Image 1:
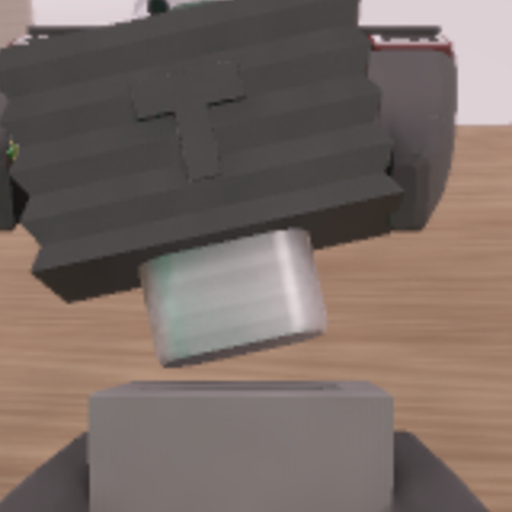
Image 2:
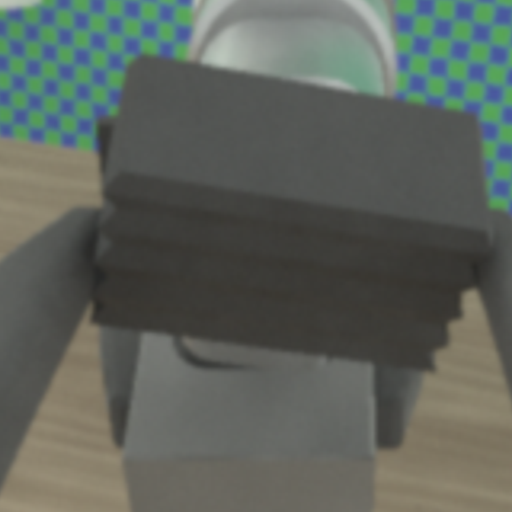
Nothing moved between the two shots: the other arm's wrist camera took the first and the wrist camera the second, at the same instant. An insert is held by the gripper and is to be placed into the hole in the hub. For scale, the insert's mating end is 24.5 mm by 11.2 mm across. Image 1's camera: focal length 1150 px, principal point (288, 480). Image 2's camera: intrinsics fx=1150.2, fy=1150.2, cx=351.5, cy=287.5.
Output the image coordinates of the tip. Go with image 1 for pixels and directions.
(244, 349)
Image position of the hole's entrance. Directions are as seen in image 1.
(243, 387)
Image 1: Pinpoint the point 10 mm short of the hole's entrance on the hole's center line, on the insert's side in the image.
(243, 313)
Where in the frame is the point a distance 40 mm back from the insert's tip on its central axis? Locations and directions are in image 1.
(185, 72)
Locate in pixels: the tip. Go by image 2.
(255, 339)
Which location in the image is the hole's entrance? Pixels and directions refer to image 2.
(258, 337)
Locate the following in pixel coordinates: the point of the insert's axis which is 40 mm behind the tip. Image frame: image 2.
(305, 161)
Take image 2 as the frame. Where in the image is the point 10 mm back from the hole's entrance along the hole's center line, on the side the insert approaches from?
(255, 293)
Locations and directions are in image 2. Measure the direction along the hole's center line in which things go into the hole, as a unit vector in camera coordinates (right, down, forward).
[-0.02, 0.74, 0.67]
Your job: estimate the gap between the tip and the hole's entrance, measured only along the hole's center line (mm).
5 mm
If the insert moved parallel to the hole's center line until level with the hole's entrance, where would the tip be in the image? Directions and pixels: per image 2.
(257, 361)
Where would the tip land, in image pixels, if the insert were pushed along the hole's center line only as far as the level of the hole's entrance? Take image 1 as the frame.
(244, 385)
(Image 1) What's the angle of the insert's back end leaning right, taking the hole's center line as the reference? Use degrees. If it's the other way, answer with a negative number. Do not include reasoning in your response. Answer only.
-12
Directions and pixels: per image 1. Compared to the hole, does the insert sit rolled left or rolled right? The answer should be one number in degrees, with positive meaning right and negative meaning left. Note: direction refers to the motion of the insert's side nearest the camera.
0
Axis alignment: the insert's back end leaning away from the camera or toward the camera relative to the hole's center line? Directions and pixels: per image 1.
Away
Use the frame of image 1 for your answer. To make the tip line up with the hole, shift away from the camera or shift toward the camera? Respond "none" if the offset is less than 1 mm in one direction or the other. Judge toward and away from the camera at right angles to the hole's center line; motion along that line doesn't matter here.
Toward
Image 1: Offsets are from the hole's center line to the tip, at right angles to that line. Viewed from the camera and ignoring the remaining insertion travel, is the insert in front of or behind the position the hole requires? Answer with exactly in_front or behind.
behind
